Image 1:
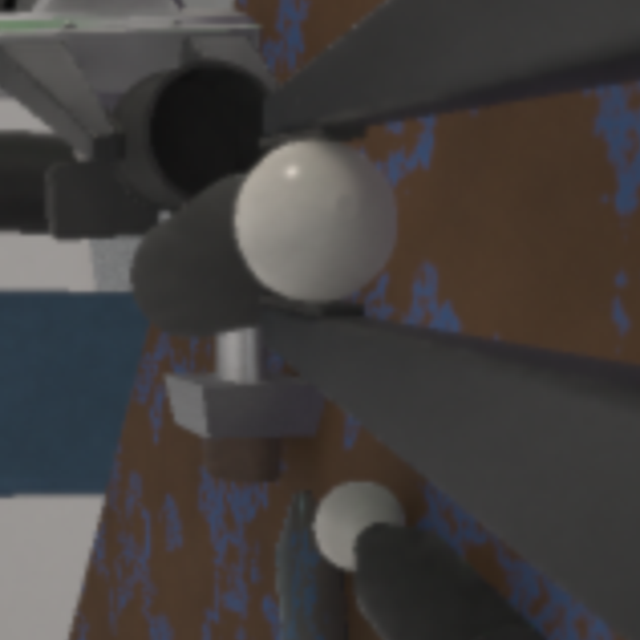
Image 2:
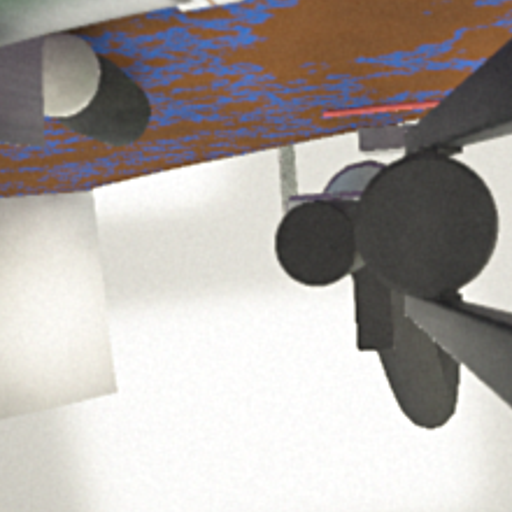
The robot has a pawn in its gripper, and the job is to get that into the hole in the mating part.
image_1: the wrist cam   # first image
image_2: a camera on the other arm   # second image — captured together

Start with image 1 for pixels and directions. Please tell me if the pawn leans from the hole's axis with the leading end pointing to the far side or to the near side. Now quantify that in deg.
1 degree to the far side
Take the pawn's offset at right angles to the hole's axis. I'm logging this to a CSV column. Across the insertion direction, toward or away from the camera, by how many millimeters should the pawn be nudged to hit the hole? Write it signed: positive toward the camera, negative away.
-8.0
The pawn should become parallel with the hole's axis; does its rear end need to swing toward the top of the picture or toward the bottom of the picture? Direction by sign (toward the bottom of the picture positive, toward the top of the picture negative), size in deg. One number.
9
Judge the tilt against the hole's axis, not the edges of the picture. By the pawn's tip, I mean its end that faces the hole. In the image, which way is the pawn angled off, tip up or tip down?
Tip down
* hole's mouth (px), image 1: (214, 132)
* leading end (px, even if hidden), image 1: (190, 277)
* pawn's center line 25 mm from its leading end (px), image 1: (224, 262)
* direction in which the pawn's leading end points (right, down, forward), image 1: [-0.24, 0.17, 0.95]
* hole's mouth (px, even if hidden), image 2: (418, 217)
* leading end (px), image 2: (314, 244)
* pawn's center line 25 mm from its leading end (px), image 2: (334, 238)
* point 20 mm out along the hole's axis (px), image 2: (414, 213)
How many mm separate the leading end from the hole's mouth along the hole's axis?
Unclear from this far: about 0 to 20 mm. A closer look would settle it.
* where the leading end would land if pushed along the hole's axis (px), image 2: (313, 246)
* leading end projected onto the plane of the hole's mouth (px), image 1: (184, 276)
